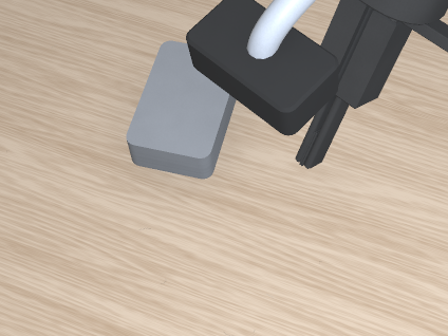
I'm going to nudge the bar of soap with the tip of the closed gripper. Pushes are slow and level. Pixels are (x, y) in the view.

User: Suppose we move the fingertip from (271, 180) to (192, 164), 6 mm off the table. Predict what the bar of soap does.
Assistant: It slides, and turns clockwise by about 15° (seen from above).
